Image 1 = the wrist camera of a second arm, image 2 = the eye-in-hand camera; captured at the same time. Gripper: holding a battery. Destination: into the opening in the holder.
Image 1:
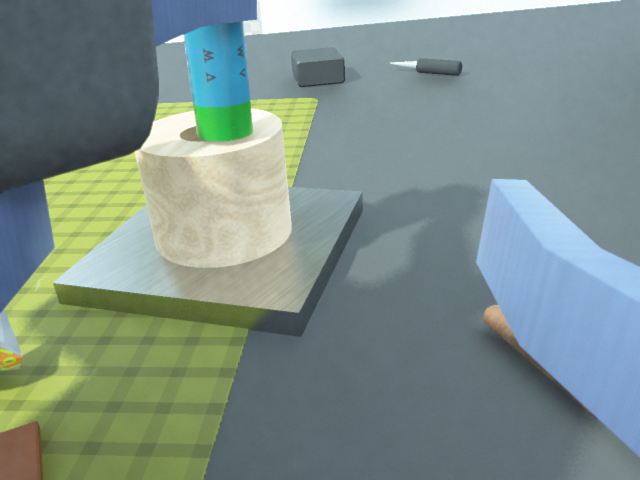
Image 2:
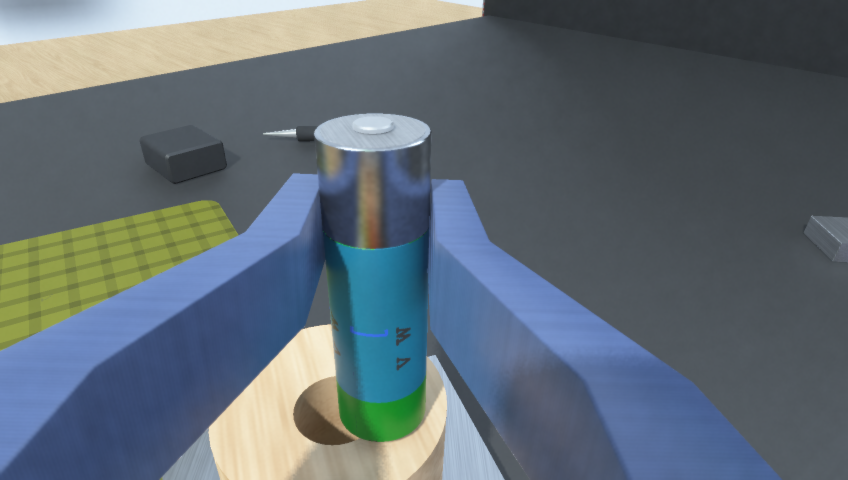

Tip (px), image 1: (225, 133)
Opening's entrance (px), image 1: (207, 132)
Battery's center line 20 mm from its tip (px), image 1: (219, 79)
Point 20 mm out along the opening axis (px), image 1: (199, 80)
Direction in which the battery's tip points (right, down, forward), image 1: [0.04, 0.89, 0.45]
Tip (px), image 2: (382, 407)
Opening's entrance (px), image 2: (337, 408)
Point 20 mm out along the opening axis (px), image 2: (332, 347)
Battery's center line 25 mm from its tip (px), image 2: (379, 326)
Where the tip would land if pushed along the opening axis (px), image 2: (382, 411)
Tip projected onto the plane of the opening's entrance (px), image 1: (226, 137)
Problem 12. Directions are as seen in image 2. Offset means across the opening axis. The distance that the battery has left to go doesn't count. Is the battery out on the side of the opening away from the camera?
No
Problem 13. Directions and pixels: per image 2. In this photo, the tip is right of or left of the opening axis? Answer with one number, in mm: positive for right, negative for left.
10.9
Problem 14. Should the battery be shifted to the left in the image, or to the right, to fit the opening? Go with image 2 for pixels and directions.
It should be shifted to the left.
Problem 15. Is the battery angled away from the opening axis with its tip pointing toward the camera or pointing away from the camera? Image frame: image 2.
Toward
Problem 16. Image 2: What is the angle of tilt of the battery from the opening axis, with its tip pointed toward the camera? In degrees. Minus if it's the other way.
3
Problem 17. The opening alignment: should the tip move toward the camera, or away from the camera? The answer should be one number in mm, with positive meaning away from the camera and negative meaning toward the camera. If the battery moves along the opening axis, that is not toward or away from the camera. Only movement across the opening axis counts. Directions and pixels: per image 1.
8.9
